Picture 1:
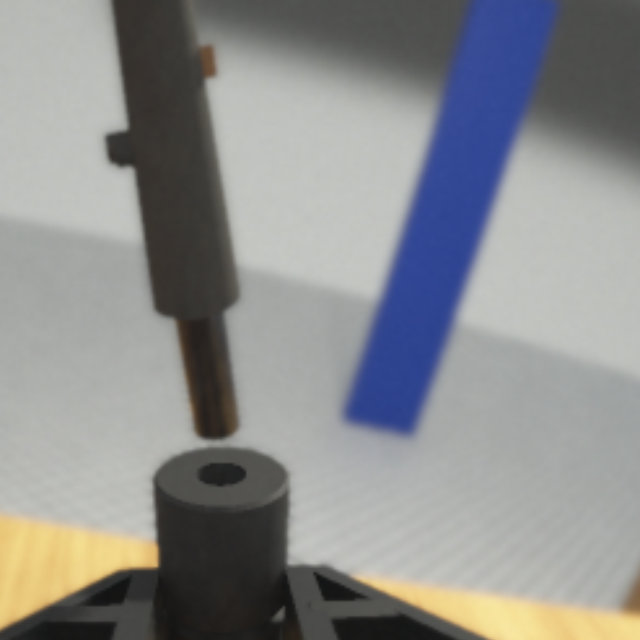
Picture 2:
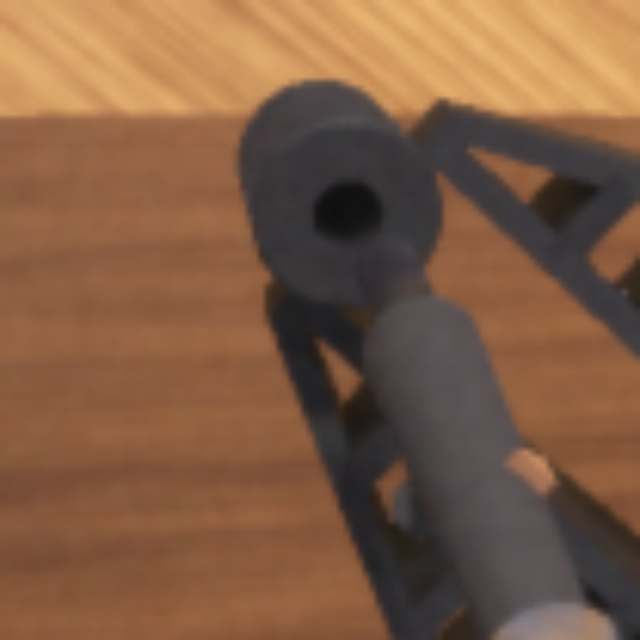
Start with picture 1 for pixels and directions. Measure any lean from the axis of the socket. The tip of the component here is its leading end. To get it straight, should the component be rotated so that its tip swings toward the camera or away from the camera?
Toward the camera
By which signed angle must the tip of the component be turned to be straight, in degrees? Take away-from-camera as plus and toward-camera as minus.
-10°
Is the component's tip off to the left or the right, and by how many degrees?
The right, 7°
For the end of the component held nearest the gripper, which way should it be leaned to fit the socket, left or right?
right
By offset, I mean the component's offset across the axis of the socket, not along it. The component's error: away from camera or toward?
Toward the camera.
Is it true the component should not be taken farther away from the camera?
No
